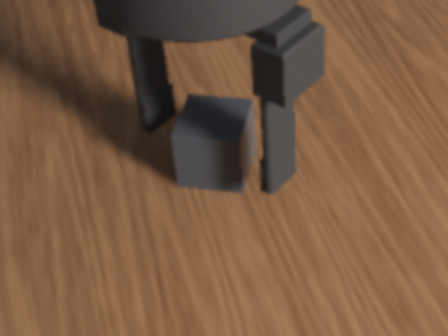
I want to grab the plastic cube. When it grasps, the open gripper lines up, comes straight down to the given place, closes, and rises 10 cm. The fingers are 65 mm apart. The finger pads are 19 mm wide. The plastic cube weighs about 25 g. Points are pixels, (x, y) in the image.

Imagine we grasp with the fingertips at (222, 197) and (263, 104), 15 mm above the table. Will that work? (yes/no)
yes
